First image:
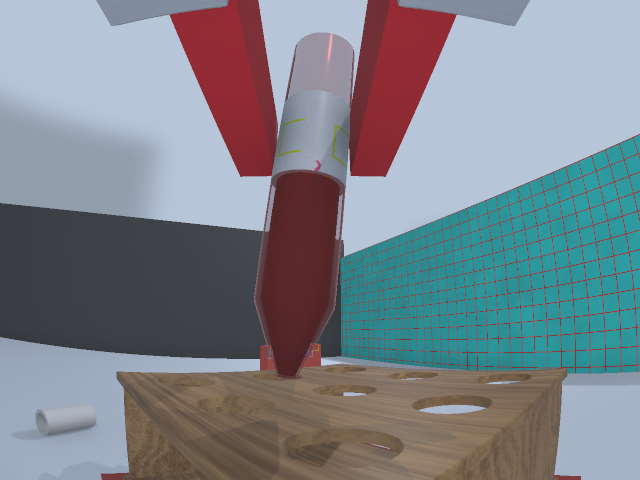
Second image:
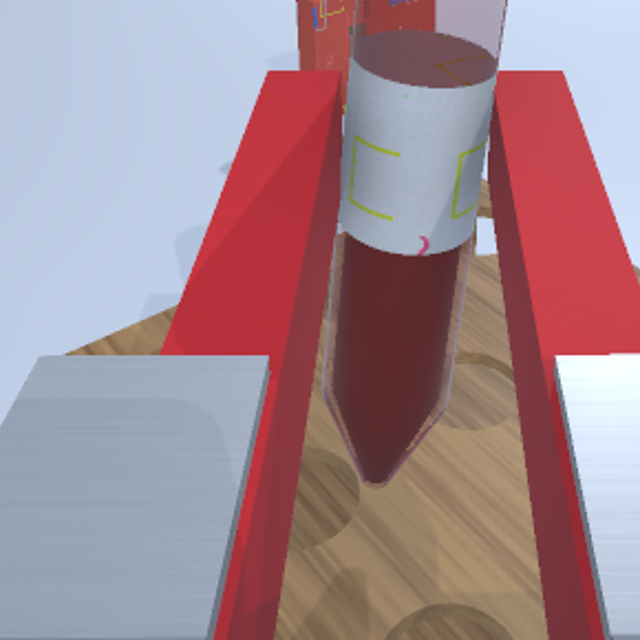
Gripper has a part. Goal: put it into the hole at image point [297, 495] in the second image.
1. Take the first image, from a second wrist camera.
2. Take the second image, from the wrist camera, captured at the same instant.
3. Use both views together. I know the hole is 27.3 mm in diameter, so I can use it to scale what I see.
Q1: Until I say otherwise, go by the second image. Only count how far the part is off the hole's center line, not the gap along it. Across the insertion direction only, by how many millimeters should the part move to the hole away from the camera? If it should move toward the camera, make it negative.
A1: +7.4 mm
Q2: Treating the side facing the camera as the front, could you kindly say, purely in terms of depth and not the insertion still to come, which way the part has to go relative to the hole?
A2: Toward the back
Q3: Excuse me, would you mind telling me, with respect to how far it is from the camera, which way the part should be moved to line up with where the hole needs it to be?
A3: Farther from the camera
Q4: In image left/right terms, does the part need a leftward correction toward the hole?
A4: Yes
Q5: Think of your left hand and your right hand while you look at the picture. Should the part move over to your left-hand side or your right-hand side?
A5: It should move over to the left-hand side.
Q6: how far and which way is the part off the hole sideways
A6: 16.7 mm right
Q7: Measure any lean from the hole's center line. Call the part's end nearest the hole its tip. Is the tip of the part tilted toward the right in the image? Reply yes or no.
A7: no
